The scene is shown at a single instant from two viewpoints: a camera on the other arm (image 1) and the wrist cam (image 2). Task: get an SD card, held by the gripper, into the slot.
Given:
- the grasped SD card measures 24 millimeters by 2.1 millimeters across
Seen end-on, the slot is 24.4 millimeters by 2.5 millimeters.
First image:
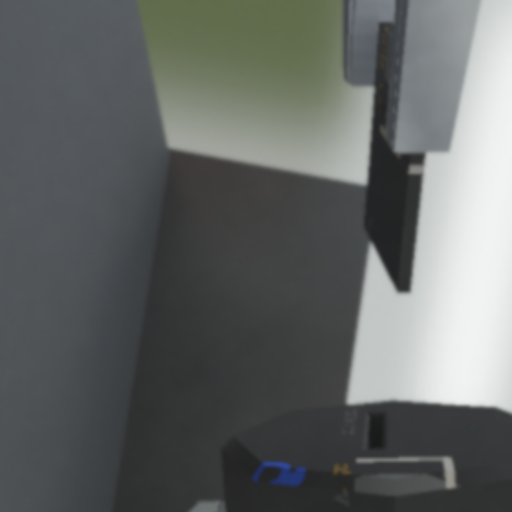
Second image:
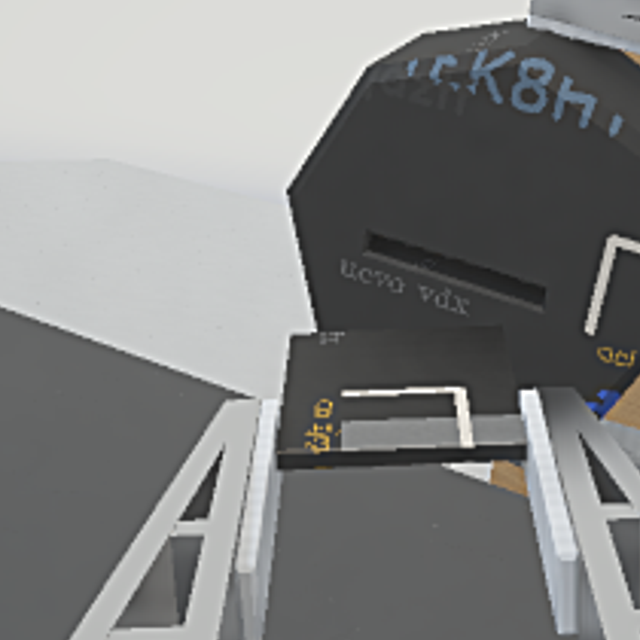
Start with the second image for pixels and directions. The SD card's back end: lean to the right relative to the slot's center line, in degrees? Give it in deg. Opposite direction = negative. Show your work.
Leading end at (396, 337)
30 mm back along its center line: (401, 447)
If it were straight, that would be at (288, 448)
The difference has a component of 106.2 px to the right
At about 9.72 px/mm, that's 106.2 / 9.72 = 10.9 mm
Its back end leans asin(10.9 / 30) = 21° that way, so its leading end points to the left
Answer: 21
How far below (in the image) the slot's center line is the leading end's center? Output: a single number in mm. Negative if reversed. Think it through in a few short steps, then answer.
Leading end at (396, 337), slot at (453, 271)
Gap along the axis ≈ 27.5 mm
Pushed straight in, it lands at (471, 259)
Its miss has a component of 13.6 px toward the top of the picture
Scale that way ≈ 7.28 px/mm
Offset = 13.6 / 7.28 = 1.9 mm
Answer: -1.9
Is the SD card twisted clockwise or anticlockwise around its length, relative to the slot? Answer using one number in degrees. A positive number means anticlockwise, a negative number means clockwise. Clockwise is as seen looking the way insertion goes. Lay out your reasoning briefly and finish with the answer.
Across its leading end, its midline runs from (291, 341) to (502, 333)
Matched to the slot, that would run from (292, 318) to (499, 356)
So it's rolled about 14° anticlockwise
Answer: 14
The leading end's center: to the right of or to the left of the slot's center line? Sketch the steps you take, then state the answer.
Leading end at (396, 337), slot at (453, 271)
Gap along the axis ≈ 27.5 mm
Pushed straight in, it lands at (471, 259)
Its miss has a component of 17.7 px to the right
Scale that way ≈ 7.45 px/mm
Offset = 17.7 / 7.45 = 2.4 mm
Answer: Right
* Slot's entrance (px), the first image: (375, 429)
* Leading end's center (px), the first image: (385, 259)
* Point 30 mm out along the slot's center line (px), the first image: (370, 242)
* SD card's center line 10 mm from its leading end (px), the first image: (391, 196)
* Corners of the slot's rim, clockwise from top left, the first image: (369, 413), (383, 412), (382, 448), (366, 448)
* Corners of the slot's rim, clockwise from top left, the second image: (369, 234), (545, 290), (541, 308), (366, 252)
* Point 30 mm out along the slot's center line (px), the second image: (369, 357)
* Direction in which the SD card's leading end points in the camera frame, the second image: [0.01, -0.32, 0.95]
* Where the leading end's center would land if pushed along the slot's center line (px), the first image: (389, 432)
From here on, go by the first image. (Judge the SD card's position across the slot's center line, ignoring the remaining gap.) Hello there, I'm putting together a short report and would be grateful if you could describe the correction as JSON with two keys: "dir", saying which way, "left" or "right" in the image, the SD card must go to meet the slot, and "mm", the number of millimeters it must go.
{"dir": "left", "mm": 2.2}
